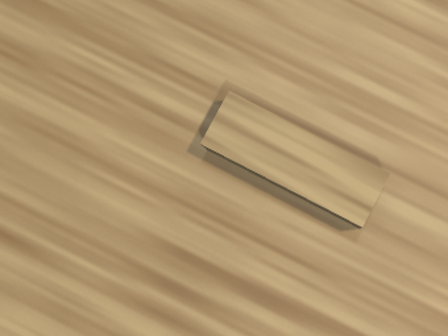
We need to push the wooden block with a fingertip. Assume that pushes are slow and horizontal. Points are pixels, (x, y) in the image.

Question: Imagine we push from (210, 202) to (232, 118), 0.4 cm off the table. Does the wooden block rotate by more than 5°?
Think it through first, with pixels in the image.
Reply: In the image, it goes mostly up.
The center of mass is at (295, 161).
The push's line passes left of the center of mass.
Pushing up, left of the center of mass, turns it clockwise.
Answer: Yes
